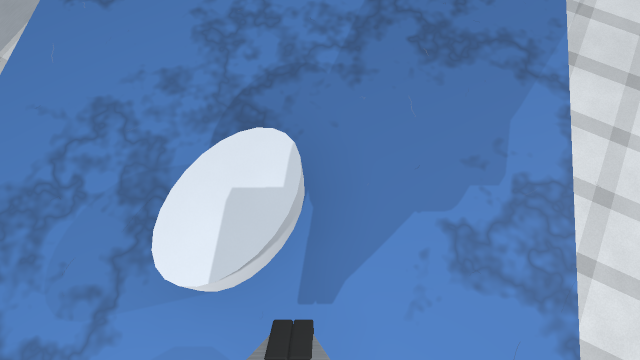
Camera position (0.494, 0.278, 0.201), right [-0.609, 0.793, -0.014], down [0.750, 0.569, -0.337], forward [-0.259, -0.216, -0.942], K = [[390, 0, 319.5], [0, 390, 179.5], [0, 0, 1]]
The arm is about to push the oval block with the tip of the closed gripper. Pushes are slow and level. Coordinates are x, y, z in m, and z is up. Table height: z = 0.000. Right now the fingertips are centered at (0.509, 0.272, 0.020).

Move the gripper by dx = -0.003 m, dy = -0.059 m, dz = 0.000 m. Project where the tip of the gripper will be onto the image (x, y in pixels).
(199, 250)

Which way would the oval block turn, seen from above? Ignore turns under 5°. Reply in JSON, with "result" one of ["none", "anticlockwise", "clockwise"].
{"result": "clockwise"}
